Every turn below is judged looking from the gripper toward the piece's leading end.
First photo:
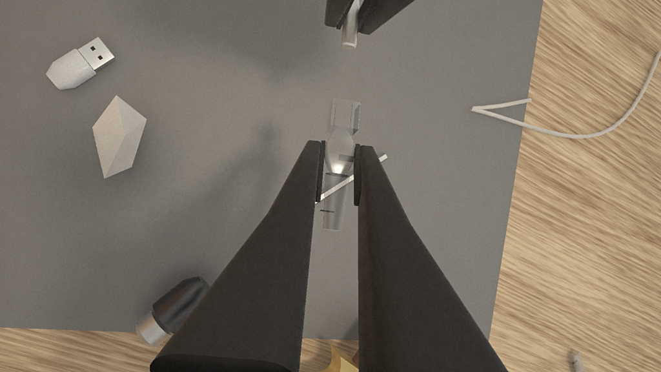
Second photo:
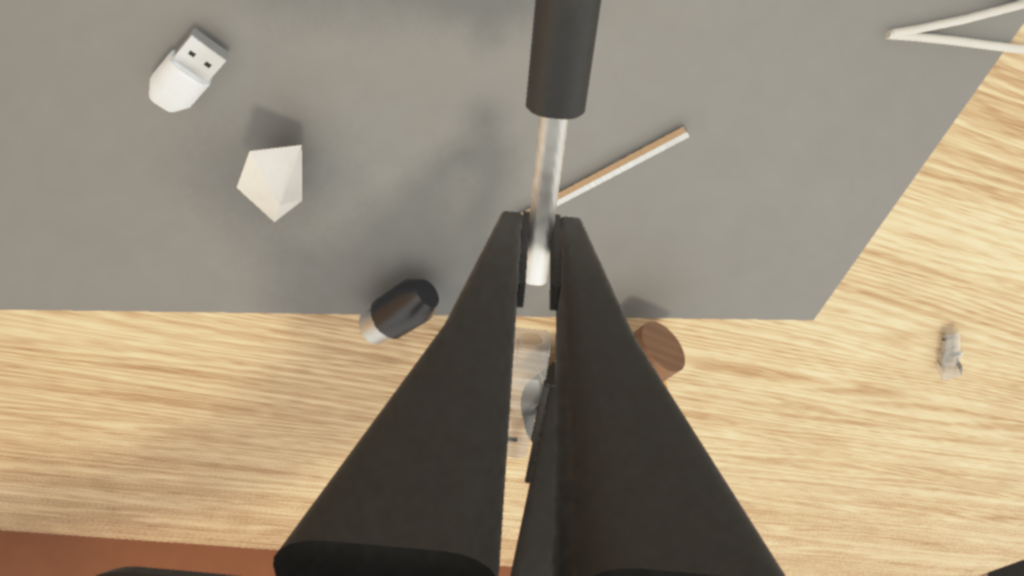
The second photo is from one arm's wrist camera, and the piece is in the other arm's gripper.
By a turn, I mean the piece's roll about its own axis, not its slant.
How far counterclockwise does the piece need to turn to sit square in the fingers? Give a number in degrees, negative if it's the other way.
10
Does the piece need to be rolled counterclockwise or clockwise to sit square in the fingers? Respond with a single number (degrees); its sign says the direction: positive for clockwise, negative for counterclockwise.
-10
